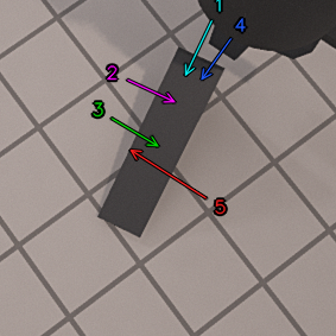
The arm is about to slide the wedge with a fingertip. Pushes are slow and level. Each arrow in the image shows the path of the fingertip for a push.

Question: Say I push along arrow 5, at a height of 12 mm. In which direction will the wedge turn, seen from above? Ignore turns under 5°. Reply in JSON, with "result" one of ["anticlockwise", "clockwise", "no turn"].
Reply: {"result": "clockwise"}
